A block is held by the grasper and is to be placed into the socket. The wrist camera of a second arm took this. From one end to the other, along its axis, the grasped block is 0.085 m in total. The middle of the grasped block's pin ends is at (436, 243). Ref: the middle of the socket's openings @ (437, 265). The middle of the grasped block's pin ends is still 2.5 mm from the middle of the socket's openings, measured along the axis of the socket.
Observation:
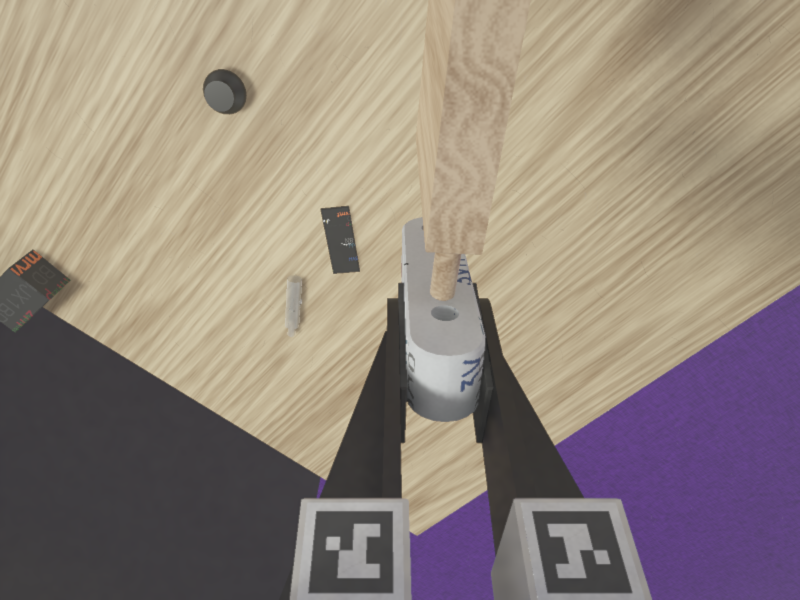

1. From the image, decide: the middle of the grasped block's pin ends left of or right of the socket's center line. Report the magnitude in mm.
left, 0.7 mm
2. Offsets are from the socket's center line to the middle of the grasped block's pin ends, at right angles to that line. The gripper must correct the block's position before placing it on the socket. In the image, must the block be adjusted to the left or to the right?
To the right
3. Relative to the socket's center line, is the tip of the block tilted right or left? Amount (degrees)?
left, 4°
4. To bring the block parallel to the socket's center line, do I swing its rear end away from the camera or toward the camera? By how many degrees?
away, 5°
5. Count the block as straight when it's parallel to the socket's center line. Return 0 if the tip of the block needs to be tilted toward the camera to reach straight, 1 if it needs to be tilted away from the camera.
0
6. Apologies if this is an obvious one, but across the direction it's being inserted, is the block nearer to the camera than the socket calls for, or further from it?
further
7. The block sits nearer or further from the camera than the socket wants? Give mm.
Further, 6.5 mm.
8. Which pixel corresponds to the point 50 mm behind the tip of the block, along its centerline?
(464, 26)
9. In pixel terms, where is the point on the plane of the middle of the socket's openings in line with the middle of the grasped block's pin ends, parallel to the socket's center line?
(435, 252)
